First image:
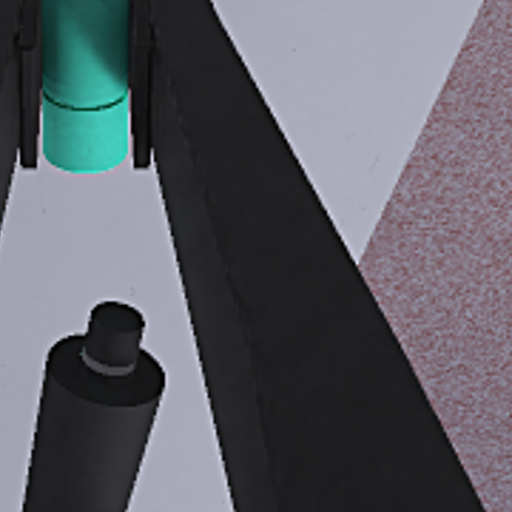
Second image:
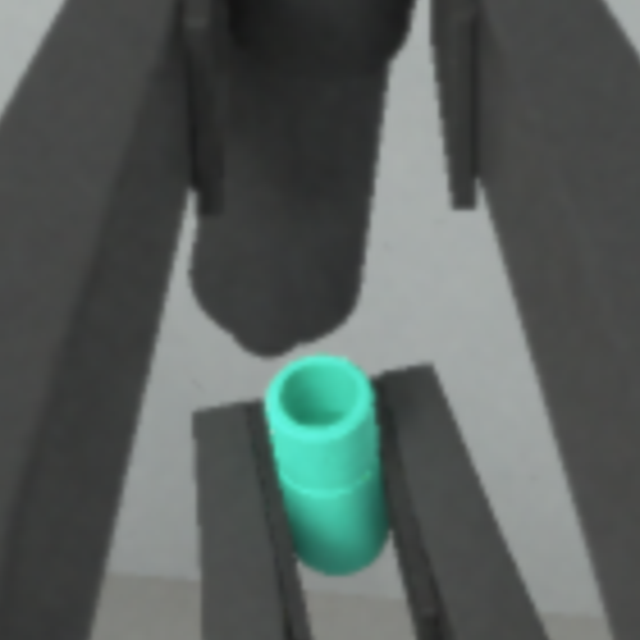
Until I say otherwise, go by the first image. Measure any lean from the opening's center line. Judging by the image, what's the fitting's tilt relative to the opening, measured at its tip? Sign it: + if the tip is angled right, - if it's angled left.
11°
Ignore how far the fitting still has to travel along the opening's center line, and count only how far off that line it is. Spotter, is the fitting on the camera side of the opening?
Yes
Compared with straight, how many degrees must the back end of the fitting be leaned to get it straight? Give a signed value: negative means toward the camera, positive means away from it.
+5°
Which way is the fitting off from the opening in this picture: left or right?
right
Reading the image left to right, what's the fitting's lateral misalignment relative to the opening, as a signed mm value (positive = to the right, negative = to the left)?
+4.1 mm
